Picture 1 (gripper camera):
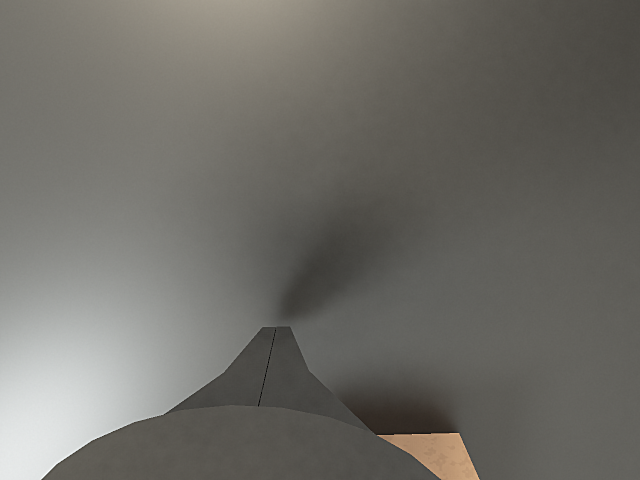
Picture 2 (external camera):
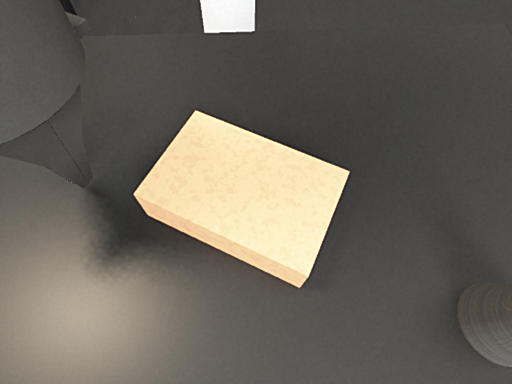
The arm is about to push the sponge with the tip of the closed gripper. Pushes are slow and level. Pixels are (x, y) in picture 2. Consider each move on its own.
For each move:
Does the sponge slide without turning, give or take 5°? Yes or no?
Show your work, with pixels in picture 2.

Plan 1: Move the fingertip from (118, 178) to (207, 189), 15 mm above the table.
Center of mass: (244, 194)
Looking along the push, its line passes 1 mm right of the center of mass.
That leaves almost no lever to turn it.
Answer: Yes

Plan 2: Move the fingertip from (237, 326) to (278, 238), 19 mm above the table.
Center of mass: (244, 194)
Looking along the push, its line passes 28 mm right of the center of mass.
Pushing on the right turns it counterclockwise.
Answer: No

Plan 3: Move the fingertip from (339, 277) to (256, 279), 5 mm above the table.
Center of mass: (244, 194)
Looking along the push, its line passes 46 mm left of the center of mass.
Pushing on the left turns it clockwise.
Answer: No

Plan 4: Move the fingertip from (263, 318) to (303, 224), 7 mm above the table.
Center of mass: (244, 194)
Looking along the push, its line passes 37 mm right of the center of mass.
Pushing on the right turns it counterclockwise.
Answer: No

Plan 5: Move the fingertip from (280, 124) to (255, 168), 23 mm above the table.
Center of mass: (244, 194)
The line of the push goes through the center of mass.
That leaves almost no lever to turn it.
Answer: Yes

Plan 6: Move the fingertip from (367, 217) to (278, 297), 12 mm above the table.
Center of mass: (244, 194)
Looking along the push, its line passes 54 mm left of the center of mass.
Pushing on the left turns it clockwise.
Answer: No

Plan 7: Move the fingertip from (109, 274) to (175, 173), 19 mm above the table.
Center of mass: (244, 194)
Looking along the push, its line passes 40 mm left of the center of mass.
Pushing on the left turns it clockwise.
Answer: No

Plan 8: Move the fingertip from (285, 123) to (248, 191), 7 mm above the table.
Center of mass: (244, 194)
Looking along the push, its line passes 1 mm right of the center of mass.
That leaves almost no lever to turn it.
Answer: Yes
